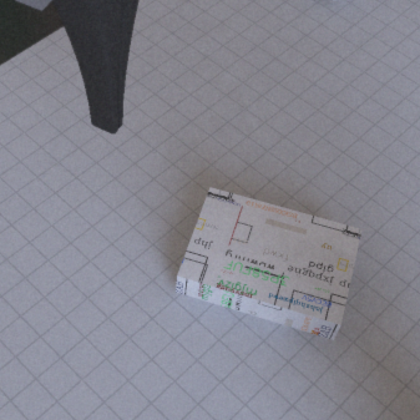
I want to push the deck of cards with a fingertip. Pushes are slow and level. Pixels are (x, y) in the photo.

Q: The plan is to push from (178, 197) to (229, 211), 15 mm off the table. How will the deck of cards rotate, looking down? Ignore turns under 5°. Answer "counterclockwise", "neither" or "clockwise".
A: clockwise
